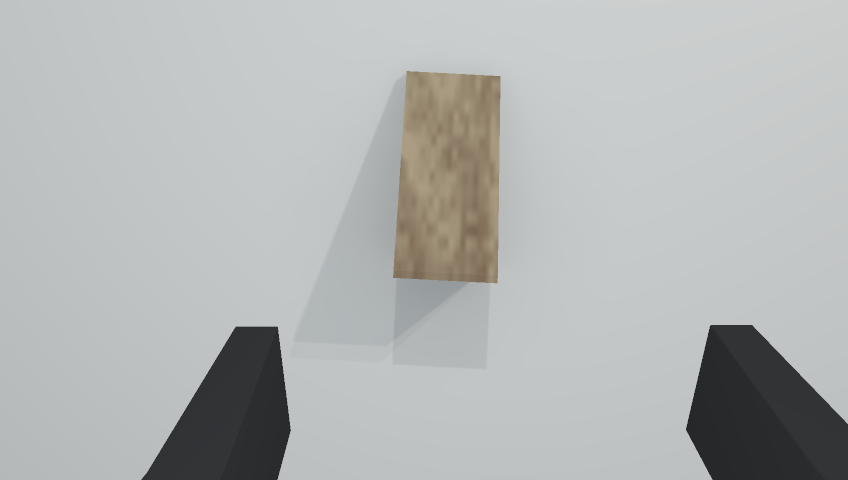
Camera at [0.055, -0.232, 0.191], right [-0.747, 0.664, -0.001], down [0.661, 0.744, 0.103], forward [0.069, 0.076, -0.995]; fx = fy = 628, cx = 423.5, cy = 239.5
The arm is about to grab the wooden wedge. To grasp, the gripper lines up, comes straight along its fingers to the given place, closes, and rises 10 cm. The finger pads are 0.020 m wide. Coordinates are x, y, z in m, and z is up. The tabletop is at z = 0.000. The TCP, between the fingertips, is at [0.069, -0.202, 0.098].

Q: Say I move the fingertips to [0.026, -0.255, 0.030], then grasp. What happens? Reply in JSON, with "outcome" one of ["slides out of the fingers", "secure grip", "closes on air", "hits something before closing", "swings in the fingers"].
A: {"outcome": "closes on air"}
